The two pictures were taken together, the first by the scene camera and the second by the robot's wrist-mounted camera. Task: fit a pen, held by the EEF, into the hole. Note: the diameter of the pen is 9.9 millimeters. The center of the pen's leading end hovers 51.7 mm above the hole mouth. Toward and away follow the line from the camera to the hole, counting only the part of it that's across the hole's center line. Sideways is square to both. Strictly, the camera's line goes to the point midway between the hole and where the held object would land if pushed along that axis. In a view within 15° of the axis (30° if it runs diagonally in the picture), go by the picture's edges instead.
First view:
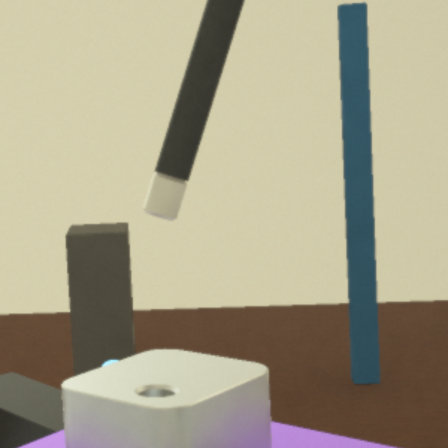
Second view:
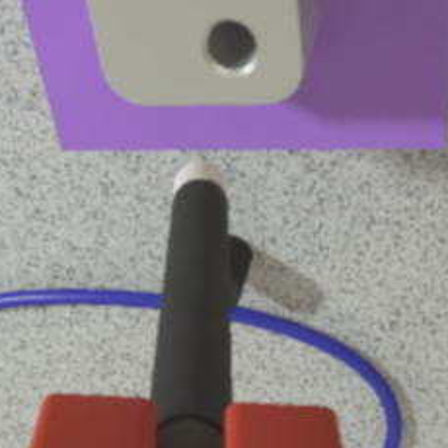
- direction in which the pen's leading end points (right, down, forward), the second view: [-0.02, -0.52, 0.85]
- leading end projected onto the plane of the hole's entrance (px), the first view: (168, 394)
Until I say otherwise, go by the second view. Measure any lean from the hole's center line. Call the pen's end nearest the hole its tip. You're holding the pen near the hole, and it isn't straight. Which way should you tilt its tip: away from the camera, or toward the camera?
toward
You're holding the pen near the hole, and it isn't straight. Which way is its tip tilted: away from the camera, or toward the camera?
away
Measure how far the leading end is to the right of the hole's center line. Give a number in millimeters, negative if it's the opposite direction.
+4.7
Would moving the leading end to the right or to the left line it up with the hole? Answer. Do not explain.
left
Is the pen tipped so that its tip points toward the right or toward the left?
Its tip points toward the left.
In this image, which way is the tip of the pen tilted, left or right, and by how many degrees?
Left, 5.1 degrees
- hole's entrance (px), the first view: (156, 390)
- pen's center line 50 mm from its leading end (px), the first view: (211, 46)
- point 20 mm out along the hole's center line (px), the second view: (211, 94)
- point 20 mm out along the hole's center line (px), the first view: (153, 323)
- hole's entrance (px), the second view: (230, 48)
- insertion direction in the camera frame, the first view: [0.07, 0.99, 0.09]
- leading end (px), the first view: (158, 216)
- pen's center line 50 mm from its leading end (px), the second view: (196, 290)
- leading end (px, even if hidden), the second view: (201, 185)
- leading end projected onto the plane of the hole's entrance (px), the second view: (252, 51)
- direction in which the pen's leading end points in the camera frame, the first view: [-0.28, 0.96, 0.09]
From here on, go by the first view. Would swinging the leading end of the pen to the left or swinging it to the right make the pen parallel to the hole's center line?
right
